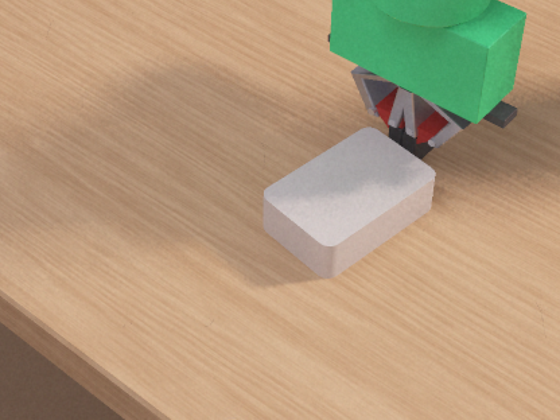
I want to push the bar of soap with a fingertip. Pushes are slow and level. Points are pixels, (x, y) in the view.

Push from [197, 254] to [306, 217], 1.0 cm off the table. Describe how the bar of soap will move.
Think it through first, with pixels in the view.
In the view, it goes mostly right.
The center of mass is at [349, 199].
The push's line passes through the center of mass.
Pushing right, through the center of mass, slides it with almost no turn.
Answer: It slides along with almost no turn.
